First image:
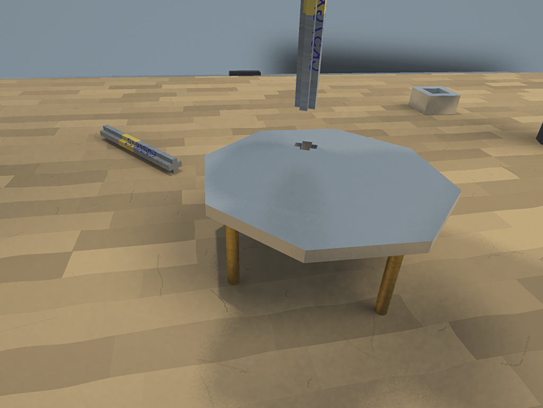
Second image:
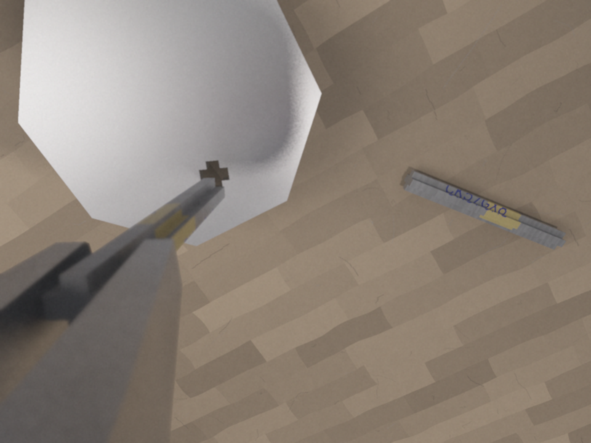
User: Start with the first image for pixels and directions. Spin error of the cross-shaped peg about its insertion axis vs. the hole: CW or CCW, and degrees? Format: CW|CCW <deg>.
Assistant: CW 4
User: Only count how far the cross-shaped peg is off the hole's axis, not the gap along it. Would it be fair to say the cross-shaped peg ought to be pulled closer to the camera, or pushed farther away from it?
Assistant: pulled
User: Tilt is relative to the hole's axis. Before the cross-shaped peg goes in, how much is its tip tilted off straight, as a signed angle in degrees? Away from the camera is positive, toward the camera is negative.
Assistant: +7°
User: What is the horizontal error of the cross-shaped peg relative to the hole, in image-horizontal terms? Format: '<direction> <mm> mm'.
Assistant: left 1.9 mm
